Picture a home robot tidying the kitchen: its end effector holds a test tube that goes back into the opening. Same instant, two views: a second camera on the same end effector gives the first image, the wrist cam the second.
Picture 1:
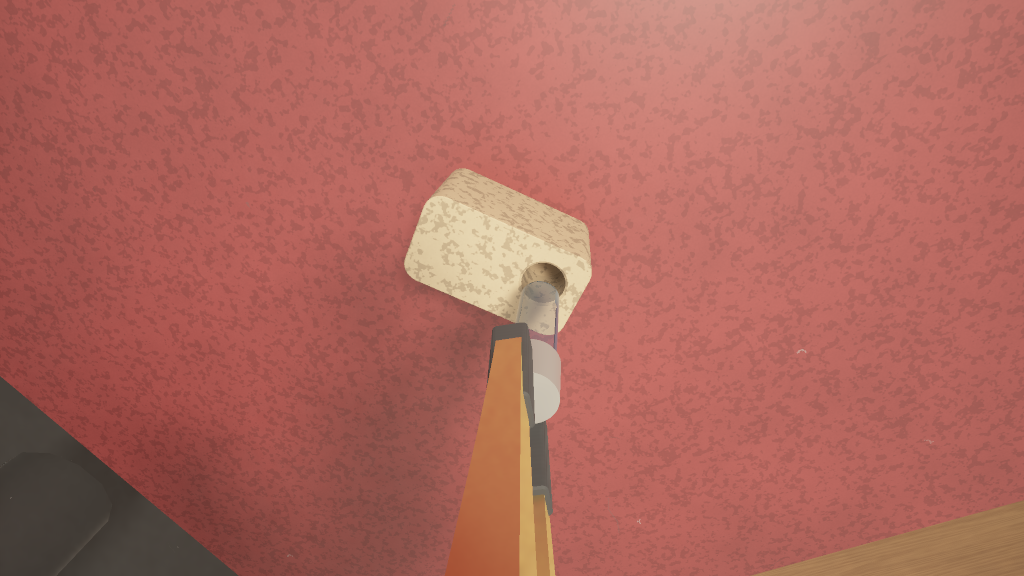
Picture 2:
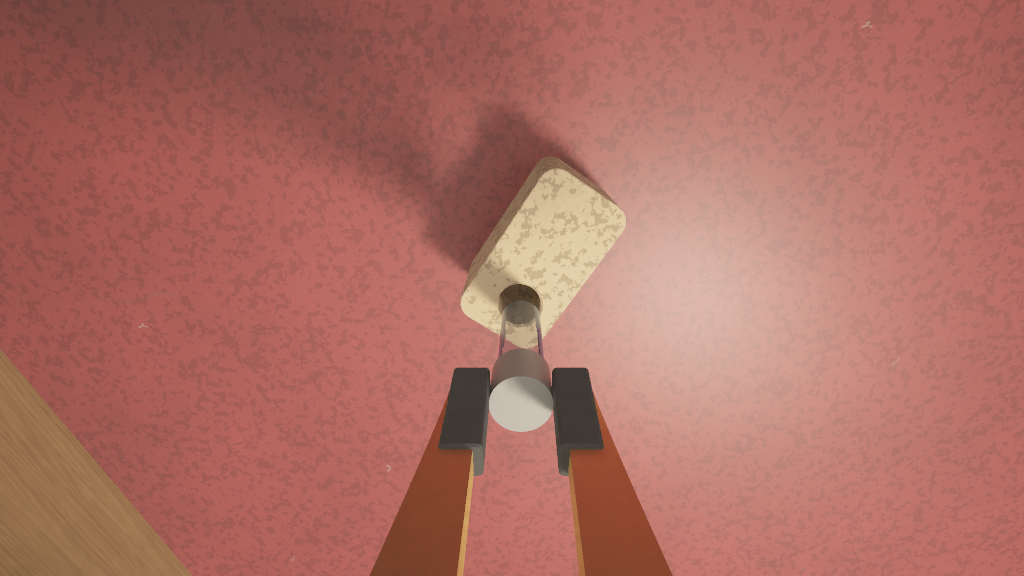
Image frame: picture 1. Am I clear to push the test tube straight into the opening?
Yes. It's lined up and straight, so slide it straight in.
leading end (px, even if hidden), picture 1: x=539, y=297
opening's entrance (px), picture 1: x=543, y=284
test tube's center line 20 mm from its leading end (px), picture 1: x=536, y=327
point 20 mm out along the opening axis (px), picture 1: x=539, y=310
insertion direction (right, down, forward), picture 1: [0.09, -0.45, 0.89]
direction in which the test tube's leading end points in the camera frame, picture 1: [0.09, -0.45, 0.89]
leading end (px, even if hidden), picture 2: x=520, y=317
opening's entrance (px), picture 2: x=519, y=305
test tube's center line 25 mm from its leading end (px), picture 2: x=521, y=350
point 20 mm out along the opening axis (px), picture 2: x=518, y=327
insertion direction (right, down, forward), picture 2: [0.00, -0.35, 0.94]
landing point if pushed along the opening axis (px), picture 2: x=520, y=304
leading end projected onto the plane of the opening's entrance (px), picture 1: x=541, y=282
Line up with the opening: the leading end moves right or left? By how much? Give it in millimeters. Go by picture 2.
left, 1 mm
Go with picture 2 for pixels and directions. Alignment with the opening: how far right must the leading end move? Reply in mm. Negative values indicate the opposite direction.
-1
